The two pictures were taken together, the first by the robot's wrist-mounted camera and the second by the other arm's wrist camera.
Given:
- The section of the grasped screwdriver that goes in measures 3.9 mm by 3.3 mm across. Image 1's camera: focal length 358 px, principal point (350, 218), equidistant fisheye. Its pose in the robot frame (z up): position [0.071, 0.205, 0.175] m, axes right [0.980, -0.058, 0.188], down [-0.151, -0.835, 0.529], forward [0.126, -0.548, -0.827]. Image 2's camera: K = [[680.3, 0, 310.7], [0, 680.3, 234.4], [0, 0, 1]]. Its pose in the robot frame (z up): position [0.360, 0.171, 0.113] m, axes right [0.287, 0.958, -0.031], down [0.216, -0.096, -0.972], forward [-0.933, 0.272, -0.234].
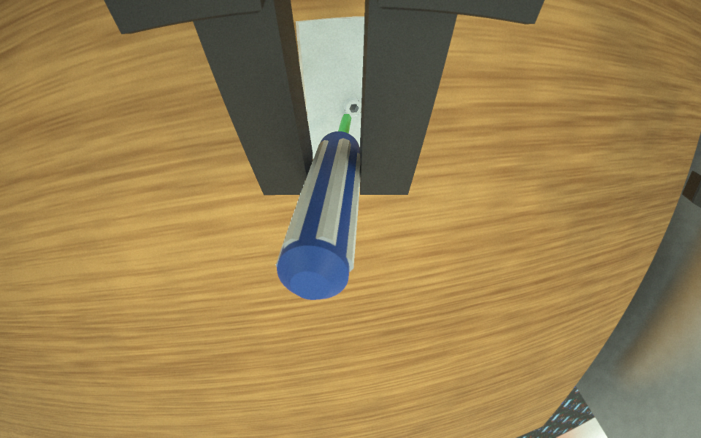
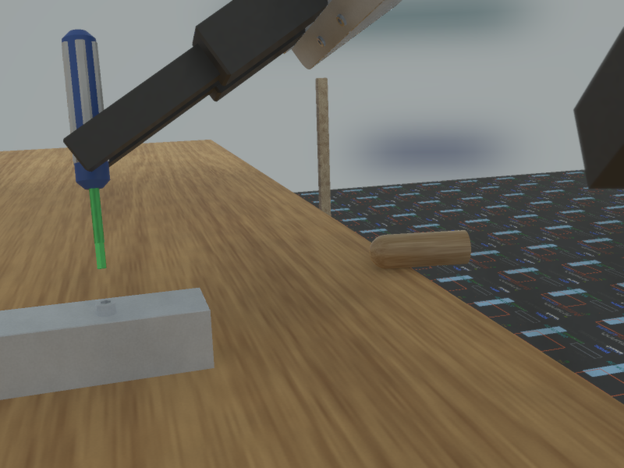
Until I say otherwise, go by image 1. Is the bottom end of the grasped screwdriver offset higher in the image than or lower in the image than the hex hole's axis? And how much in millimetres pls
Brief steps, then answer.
Tip at (346, 117), hex hole at (354, 108)
Gap along the axis ≈ 11.9 mm
Pushed straight in, it lands at (341, 109)
Its miss has a component of 0.9 px down in the image
Scale that way ≈ 2.25 px/mm
Offset = 0.9 / 2.25 = 0.4 mm
So: 0.4 mm lower

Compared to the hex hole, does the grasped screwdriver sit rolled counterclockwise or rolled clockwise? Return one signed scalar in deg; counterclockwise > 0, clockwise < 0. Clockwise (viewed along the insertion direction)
-3

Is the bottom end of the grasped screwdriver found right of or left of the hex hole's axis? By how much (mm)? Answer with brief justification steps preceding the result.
Tip at (346, 117), hex hole at (354, 108)
Gap along the axis ≈ 11.9 mm
Pushed straight in, it lands at (341, 109)
Its miss has a component of 12.4 px left
Scale that way ≈ 2.33 px/mm
Offset = 12.4 / 2.33 = 5.3 mm
So: 5.3 mm left

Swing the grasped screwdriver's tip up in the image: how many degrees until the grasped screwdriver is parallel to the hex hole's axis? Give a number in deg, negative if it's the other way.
-1
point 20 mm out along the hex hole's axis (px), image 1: (364, 121)
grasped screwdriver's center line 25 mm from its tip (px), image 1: (341, 140)
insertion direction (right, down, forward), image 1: [-0.19, -0.53, 0.83]
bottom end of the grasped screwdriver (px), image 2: (102, 268)
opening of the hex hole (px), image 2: (105, 302)
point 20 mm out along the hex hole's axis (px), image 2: (100, 251)
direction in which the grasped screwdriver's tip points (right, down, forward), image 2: [0.10, 0.99, 0.00]
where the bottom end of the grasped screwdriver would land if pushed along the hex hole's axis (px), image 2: (105, 297)
